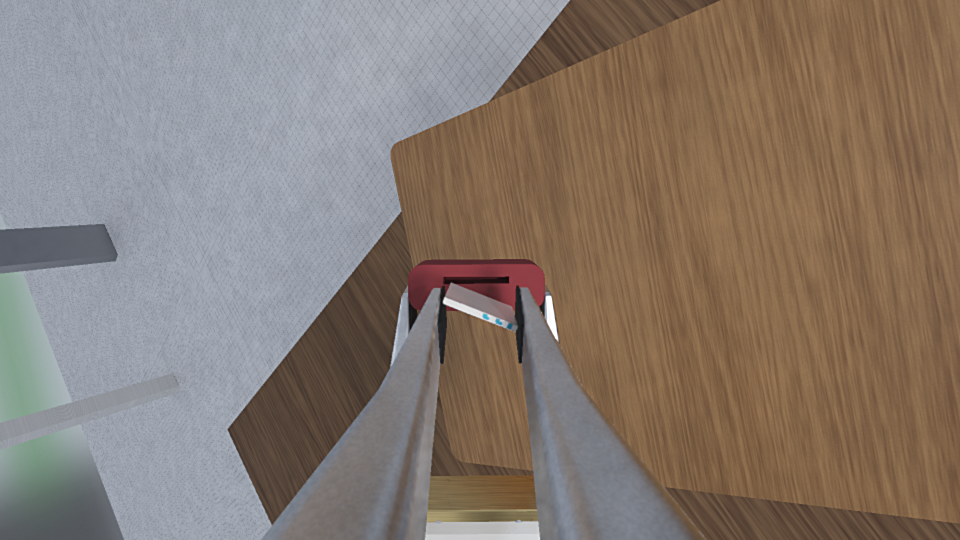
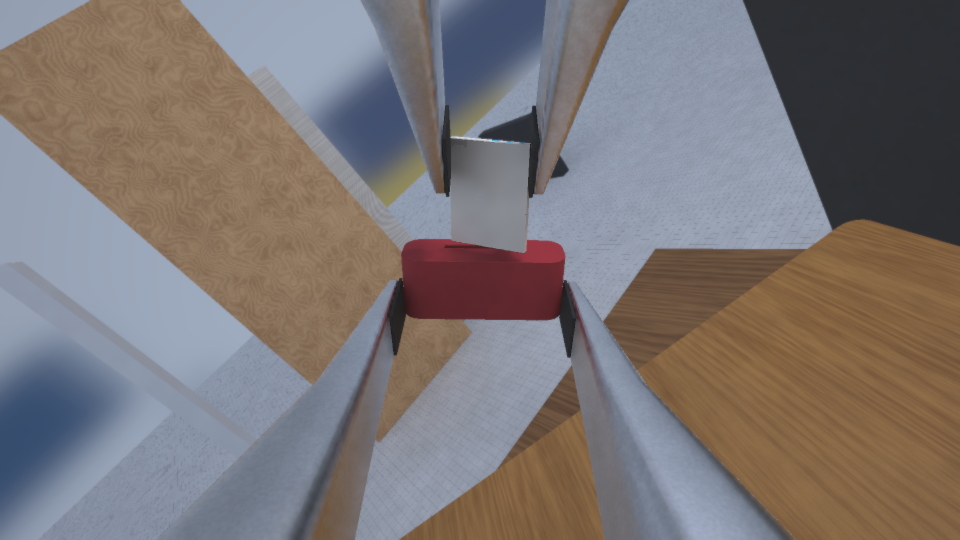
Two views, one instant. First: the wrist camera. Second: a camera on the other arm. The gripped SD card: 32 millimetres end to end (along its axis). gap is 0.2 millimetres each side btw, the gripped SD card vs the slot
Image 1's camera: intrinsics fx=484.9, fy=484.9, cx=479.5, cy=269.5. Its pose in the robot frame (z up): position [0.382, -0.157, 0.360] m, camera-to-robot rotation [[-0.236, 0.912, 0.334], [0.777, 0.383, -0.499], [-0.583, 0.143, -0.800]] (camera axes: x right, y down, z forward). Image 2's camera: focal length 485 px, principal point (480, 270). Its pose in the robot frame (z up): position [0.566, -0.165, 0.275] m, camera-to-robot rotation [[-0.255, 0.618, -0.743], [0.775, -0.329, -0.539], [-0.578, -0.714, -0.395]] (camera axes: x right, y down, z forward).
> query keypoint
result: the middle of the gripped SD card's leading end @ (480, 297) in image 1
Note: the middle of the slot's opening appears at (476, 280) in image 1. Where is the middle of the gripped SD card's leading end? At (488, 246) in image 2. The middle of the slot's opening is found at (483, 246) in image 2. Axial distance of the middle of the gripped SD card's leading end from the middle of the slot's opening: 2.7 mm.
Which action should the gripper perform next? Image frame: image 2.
Turn the gripped SD card 22° counterclockwise, as seen from its rear end. Shift the gripped SD card 2 mm left and 6 mm to the far side. Then guide it straight in.
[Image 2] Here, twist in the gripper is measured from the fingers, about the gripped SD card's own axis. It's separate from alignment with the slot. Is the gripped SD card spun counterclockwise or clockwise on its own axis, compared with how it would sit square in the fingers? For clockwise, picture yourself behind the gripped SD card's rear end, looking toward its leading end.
clockwise
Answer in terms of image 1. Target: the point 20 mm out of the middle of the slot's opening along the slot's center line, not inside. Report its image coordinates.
(475, 288)
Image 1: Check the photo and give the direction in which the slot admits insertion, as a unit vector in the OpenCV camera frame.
[0.00, -0.11, 0.99]
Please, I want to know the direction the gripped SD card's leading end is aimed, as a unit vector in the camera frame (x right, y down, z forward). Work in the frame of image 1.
[0.00, -0.11, 0.99]
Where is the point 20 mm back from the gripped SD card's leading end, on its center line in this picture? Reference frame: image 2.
(489, 182)
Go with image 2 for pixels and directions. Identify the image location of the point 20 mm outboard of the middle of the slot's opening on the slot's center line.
(483, 185)
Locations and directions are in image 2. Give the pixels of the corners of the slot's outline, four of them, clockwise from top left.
(445, 244), (520, 245), (521, 248), (444, 247)
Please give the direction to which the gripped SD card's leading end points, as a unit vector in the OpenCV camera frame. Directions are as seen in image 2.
[-0.01, 0.90, 0.44]
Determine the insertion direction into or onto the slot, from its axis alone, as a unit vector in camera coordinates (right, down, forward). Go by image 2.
[-0.01, 0.90, 0.44]
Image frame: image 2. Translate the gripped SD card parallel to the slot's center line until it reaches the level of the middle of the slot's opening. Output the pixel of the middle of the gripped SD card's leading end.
(487, 254)
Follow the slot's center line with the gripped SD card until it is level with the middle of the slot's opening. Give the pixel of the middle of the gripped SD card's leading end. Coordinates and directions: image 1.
(480, 295)
